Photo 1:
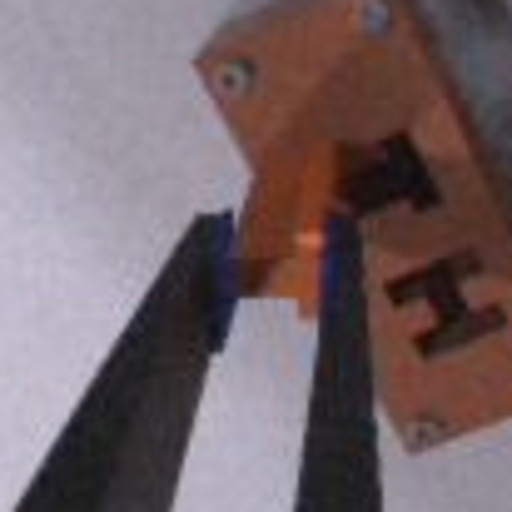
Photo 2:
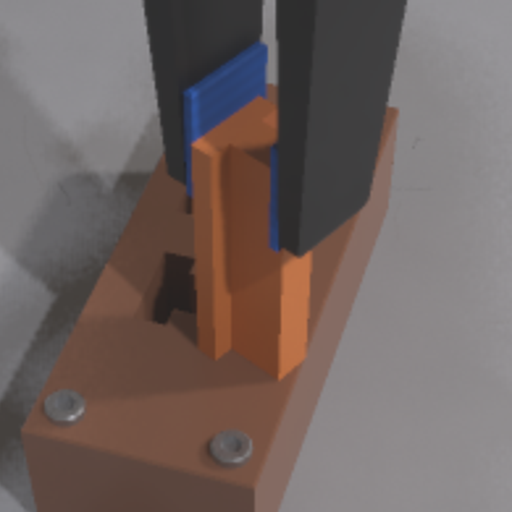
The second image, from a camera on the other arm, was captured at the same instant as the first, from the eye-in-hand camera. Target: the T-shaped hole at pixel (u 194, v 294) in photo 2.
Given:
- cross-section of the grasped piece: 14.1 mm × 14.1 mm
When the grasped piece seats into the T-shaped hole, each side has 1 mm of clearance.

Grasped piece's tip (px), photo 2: (259, 347)
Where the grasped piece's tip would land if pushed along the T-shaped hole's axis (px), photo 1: (297, 175)
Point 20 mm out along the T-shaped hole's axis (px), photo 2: (191, 205)
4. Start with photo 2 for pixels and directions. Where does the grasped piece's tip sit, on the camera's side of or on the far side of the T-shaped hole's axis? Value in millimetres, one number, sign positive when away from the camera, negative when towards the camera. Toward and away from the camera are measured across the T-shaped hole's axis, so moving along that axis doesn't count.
-12.1
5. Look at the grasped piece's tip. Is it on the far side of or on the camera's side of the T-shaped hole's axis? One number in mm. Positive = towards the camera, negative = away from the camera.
12.1
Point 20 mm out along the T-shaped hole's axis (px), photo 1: (384, 226)
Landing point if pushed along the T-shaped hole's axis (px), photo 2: (259, 347)
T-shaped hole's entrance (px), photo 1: (385, 183)
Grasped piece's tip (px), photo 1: (297, 176)
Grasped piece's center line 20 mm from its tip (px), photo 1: (287, 218)
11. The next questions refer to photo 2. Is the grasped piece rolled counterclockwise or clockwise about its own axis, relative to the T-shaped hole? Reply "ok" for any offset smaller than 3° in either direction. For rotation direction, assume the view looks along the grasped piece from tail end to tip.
Clockwise
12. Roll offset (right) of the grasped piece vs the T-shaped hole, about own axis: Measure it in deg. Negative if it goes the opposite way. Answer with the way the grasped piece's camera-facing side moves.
-25
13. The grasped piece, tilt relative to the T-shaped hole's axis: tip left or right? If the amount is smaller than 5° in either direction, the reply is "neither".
neither
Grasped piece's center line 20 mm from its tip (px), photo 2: (261, 259)
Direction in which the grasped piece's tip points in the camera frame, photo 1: [0.00, -0.38, 0.93]
